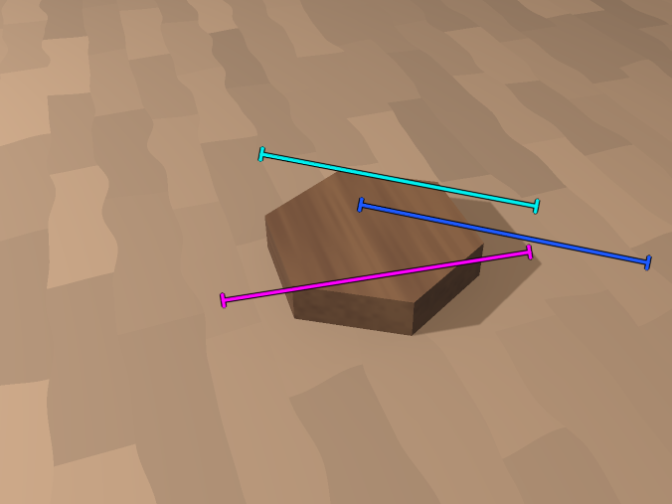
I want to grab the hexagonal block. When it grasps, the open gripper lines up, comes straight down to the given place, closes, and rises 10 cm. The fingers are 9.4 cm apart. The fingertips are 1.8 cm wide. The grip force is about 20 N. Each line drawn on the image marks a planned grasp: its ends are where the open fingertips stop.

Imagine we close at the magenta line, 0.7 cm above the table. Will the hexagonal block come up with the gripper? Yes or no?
Yes
